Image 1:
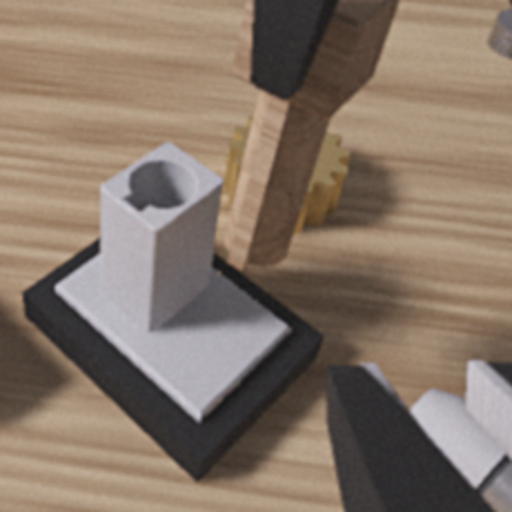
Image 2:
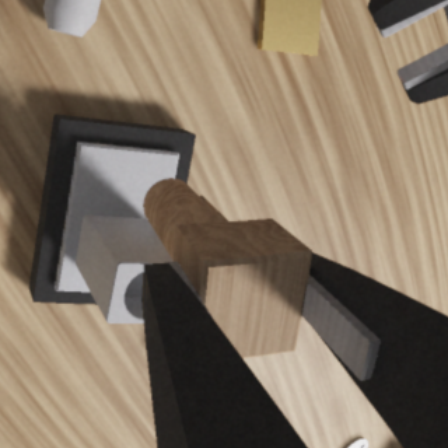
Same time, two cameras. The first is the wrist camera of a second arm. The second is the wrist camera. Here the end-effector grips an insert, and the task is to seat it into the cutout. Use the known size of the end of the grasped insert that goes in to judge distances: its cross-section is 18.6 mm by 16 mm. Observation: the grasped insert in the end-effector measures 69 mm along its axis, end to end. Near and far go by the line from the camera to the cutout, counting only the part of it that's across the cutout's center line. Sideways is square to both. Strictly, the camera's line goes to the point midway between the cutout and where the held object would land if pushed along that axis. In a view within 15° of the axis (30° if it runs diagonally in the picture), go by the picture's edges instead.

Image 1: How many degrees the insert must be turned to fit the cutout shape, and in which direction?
9° clockwise
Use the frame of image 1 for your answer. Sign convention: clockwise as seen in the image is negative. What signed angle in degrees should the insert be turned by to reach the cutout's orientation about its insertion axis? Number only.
-9
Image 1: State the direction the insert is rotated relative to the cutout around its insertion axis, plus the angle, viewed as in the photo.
counterclockwise, 9°
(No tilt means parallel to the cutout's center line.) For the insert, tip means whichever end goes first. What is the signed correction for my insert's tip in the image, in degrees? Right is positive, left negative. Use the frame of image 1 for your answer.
4°
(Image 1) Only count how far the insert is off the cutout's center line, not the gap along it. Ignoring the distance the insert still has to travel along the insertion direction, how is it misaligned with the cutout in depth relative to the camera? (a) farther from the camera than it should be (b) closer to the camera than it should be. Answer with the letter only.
b
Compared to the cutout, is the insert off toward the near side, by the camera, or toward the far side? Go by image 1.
Toward the near side, 17.3 mm.
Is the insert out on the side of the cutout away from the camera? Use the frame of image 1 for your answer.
No
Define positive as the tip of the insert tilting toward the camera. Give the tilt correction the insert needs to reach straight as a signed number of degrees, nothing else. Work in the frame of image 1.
-7
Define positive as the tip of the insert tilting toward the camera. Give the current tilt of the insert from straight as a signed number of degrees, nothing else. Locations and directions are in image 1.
7
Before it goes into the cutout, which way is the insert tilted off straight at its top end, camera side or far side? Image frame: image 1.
Far side
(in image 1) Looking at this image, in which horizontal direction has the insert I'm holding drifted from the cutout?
To the right.
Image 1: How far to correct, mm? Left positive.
25.7 mm
